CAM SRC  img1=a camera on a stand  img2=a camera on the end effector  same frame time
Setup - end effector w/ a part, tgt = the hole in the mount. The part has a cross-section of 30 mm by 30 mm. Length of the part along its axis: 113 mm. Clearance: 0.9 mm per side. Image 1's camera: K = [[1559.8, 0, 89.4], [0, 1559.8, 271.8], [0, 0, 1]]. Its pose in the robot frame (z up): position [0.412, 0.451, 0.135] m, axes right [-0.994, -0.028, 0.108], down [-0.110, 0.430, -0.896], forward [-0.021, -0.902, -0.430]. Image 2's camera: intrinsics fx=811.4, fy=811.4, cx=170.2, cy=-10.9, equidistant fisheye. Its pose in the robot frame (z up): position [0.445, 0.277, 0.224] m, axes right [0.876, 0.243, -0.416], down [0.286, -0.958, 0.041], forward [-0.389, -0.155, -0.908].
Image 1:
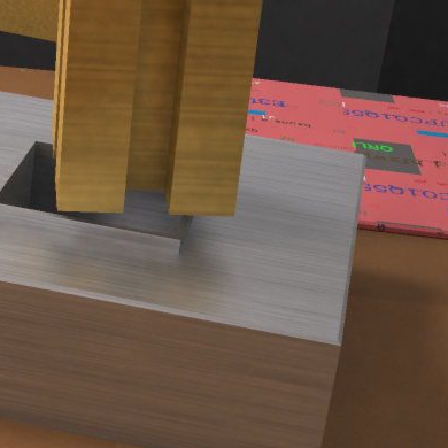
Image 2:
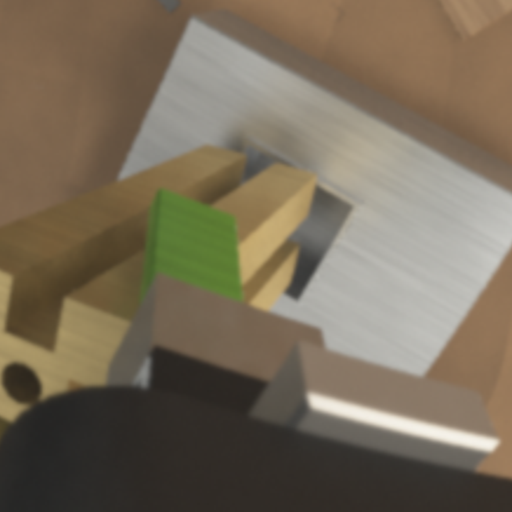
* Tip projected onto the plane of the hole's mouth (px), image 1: (136, 194)

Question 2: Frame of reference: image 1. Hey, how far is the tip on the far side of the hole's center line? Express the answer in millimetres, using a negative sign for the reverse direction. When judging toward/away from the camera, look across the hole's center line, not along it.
-2

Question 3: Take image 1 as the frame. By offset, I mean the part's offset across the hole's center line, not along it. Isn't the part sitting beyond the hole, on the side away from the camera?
No

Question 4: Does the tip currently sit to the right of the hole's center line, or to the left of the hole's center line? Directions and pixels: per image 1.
Right

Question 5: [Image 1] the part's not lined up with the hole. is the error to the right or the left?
to the right
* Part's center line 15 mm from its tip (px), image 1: (146, 94)
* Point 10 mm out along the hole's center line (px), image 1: (107, 133)

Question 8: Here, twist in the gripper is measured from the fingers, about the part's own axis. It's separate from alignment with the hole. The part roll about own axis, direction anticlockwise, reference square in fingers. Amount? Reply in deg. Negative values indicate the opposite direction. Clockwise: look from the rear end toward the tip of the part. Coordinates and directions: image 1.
15
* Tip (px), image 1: (139, 171)
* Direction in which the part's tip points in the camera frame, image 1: [-0.07, 0.85, 0.52]
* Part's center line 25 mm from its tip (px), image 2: (219, 236)
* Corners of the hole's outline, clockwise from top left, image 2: (248, 144), (354, 206), (297, 301), (198, 240)
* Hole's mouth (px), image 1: (101, 185)
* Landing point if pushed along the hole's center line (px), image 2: (254, 208)

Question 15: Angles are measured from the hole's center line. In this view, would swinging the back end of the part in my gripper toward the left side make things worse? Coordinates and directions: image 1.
Yes

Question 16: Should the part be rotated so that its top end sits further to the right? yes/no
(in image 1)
yes
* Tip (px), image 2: (248, 213)

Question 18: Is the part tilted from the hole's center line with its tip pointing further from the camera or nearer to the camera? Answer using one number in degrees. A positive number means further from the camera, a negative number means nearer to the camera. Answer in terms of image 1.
6
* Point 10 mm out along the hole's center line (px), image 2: (261, 237)
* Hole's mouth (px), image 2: (273, 224)

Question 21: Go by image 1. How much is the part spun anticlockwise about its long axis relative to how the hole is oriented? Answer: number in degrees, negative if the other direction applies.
15
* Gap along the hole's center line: 4 mm

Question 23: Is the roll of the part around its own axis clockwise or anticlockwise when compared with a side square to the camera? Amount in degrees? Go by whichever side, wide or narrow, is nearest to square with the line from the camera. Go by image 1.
Anticlockwise, 7 deg

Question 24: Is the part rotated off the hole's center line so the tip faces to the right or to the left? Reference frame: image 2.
Left

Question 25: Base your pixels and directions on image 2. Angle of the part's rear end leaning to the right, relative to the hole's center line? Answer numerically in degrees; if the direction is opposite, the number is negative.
4
